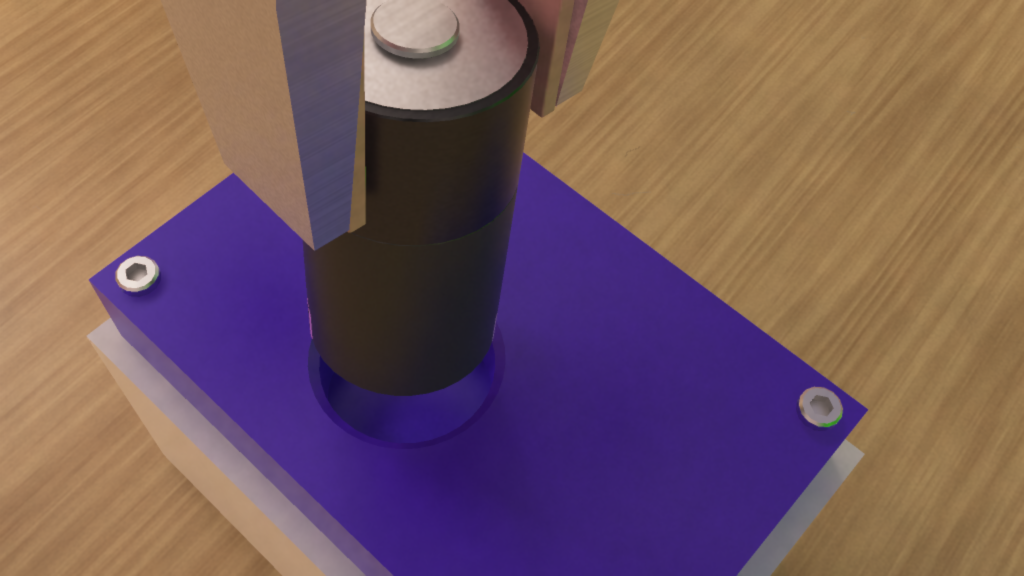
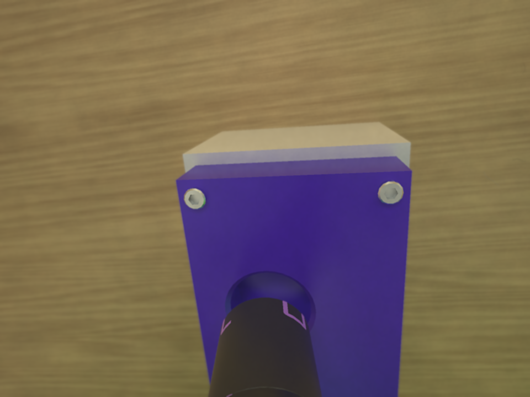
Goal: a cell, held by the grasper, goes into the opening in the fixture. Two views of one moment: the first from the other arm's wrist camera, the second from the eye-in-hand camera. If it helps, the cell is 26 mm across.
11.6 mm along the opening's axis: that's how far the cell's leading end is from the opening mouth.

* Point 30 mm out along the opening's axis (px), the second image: [254, 390]
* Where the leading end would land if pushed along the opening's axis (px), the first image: [406, 356]
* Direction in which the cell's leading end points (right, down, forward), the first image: [-0.11, 0.61, 0.78]
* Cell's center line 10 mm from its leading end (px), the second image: [264, 361]
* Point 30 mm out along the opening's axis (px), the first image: [397, 248]
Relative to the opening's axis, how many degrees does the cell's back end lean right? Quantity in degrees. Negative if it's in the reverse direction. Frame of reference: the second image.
7
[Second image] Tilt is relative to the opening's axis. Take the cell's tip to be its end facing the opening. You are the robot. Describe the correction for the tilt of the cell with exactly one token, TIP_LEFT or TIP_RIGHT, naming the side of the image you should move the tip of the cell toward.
TIP_RIGHT
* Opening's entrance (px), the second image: [269, 311]
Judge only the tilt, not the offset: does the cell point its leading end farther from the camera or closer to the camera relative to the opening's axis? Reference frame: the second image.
Farther
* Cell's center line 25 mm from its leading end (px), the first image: [408, 197]
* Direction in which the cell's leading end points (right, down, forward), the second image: [0.00, -0.28, 0.96]
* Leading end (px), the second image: [264, 335]
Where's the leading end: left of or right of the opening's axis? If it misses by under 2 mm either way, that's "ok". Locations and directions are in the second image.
ok
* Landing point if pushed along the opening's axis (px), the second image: [269, 310]
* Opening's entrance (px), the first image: [407, 356]
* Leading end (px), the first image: [403, 318]
